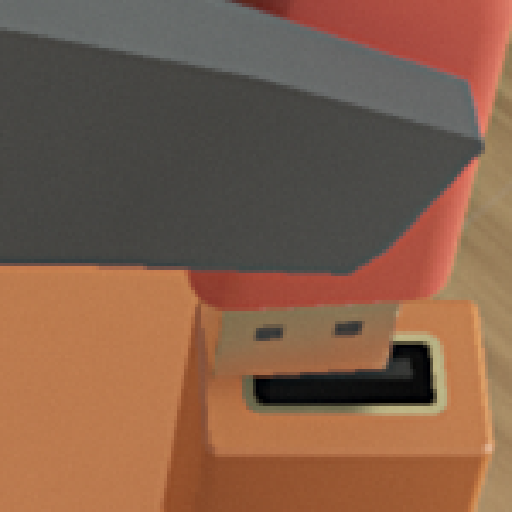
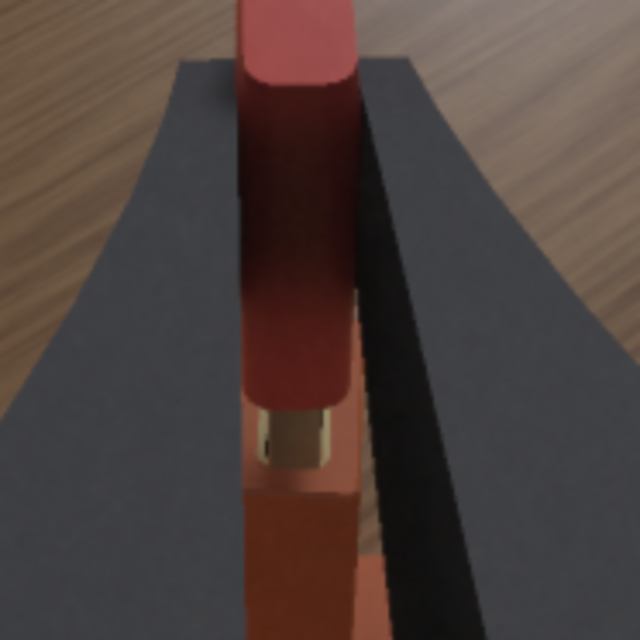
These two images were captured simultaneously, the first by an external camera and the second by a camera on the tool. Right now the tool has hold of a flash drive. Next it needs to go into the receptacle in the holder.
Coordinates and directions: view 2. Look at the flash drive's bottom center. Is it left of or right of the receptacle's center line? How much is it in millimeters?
Left, 0.3 mm
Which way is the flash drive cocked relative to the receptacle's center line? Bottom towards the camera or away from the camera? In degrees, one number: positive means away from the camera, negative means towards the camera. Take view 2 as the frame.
0
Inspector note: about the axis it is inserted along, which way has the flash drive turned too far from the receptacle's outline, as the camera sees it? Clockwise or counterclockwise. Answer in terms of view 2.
counterclockwise
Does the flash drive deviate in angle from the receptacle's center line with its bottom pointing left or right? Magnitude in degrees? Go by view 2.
0°
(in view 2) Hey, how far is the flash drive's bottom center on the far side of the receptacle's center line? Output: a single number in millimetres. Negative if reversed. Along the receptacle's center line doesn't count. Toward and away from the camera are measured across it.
-3.6
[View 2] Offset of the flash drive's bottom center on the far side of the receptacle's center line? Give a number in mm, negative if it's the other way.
-3.6
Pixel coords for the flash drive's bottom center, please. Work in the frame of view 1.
[294, 345]
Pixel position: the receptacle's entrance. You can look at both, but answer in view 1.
[343, 373]
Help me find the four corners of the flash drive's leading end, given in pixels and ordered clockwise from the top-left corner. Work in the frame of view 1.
[202, 322], [377, 311], [387, 369], [211, 380]
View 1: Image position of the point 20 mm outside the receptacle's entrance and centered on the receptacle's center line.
[377, 216]
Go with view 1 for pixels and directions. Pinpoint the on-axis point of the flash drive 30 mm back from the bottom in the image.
[344, 98]
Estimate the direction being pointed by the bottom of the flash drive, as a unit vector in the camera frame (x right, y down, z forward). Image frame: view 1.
[-0.04, 0.63, 0.78]
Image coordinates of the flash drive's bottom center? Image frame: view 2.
[292, 412]
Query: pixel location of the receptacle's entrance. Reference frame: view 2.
[295, 400]
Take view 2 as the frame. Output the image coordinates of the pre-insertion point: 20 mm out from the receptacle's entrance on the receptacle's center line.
[298, 259]
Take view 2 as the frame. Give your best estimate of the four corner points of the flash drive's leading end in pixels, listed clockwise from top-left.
[265, 357], [315, 356], [320, 470], [268, 471]
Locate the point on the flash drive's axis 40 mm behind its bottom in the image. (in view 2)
[296, 96]
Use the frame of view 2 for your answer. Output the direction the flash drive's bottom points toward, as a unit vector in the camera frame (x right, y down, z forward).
[0.01, 0.74, 0.68]
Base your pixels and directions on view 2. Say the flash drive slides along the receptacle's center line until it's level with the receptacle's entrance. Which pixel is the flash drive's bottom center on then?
[292, 434]
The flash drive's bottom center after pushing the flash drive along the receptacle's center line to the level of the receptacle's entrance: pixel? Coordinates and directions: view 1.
[289, 371]
